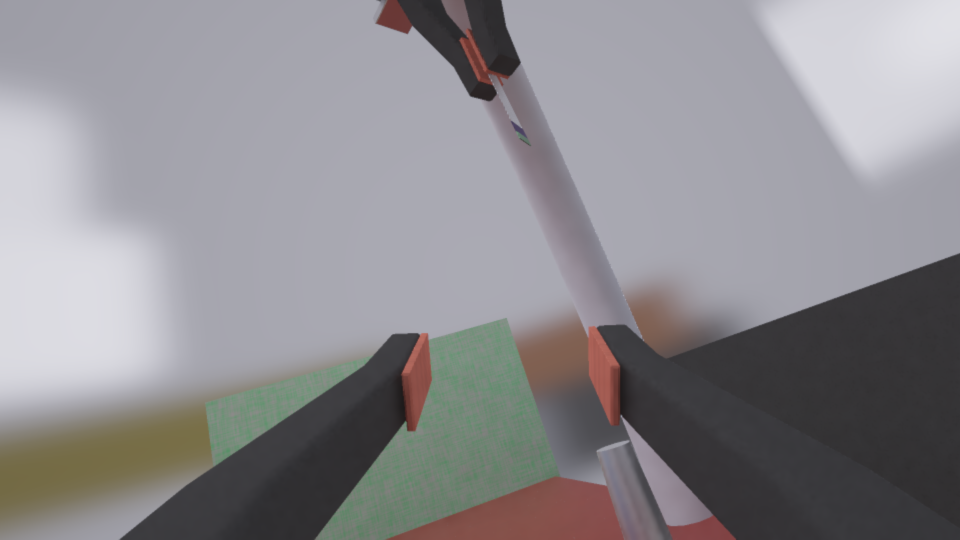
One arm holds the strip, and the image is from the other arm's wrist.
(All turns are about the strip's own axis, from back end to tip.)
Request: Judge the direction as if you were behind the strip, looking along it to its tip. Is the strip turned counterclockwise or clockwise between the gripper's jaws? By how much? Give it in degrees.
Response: 18 degrees counterclockwise
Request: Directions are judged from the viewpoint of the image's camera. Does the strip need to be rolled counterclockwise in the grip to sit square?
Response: Yes
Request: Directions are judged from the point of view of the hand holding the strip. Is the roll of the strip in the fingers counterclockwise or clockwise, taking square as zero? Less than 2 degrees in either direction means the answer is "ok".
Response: Counterclockwise
